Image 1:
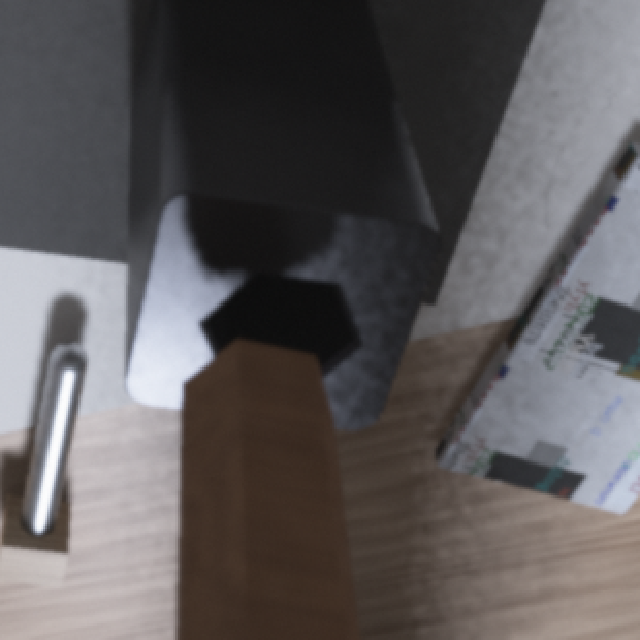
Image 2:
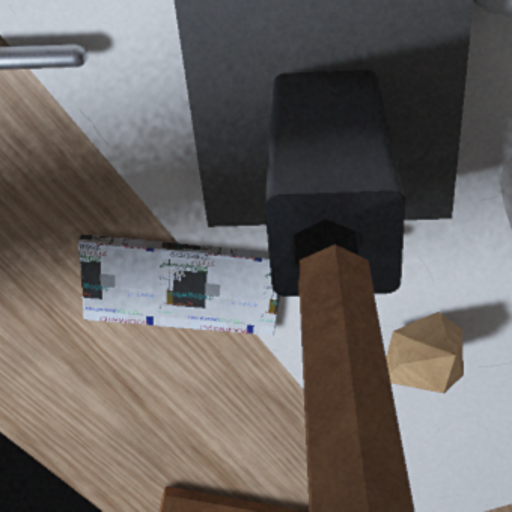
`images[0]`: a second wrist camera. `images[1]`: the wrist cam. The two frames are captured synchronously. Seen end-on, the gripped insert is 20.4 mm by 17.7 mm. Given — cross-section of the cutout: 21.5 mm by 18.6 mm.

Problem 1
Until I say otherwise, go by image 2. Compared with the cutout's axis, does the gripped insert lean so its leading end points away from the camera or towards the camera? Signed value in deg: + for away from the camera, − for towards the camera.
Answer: +2
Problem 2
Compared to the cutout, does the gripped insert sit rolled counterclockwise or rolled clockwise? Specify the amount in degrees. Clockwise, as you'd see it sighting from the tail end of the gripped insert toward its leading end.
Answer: 4 deg clockwise
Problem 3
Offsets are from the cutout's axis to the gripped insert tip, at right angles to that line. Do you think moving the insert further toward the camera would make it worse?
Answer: Yes
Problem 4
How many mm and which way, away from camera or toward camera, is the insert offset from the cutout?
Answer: 5 mm toward the camera.
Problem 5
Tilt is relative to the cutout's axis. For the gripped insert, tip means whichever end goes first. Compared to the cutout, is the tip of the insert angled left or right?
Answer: Left.
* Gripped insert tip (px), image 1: (257, 399)
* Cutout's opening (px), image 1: (281, 334)
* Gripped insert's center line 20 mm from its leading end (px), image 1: (263, 512)
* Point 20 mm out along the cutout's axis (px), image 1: (294, 437)
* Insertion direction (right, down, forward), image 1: [0.01, -0.54, 0.84]
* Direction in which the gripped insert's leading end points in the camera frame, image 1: [0.05, -0.51, 0.86]
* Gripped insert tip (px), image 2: (333, 275)
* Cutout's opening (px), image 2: (326, 250)
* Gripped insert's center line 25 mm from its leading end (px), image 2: (341, 347)
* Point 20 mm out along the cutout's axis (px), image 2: (329, 301)
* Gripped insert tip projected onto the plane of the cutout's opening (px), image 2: (330, 238)
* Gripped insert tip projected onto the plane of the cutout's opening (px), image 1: (250, 323)
